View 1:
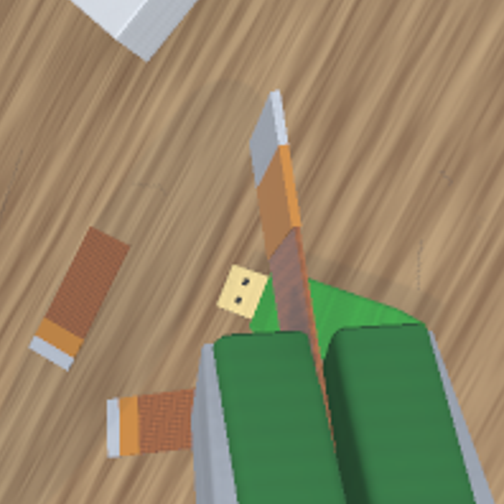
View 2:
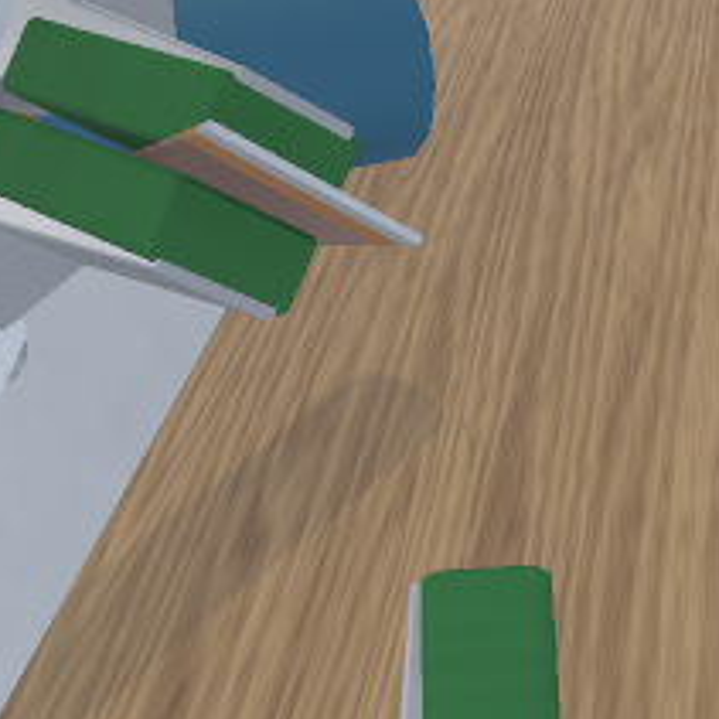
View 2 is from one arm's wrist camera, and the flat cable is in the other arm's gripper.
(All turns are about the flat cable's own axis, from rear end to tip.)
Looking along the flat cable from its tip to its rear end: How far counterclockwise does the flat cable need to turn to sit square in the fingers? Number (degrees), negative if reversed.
4
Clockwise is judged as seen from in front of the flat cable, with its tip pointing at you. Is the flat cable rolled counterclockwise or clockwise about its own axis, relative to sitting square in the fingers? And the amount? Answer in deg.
Clockwise, 4°
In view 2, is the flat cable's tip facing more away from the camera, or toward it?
Toward
